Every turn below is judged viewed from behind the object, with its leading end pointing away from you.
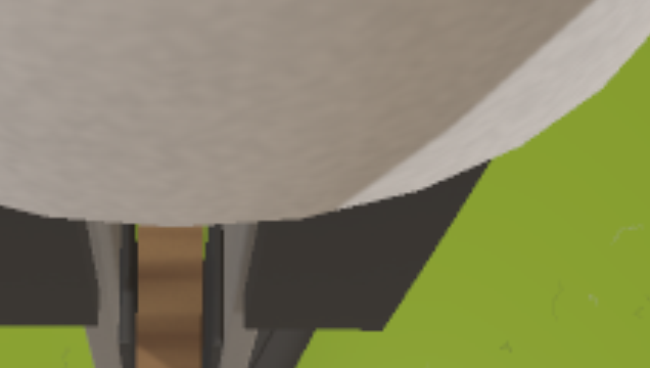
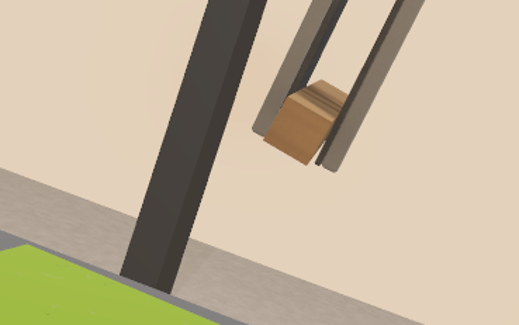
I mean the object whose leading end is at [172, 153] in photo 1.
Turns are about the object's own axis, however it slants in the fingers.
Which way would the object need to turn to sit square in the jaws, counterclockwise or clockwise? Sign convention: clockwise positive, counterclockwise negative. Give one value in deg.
3
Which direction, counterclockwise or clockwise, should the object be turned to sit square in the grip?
Clockwise
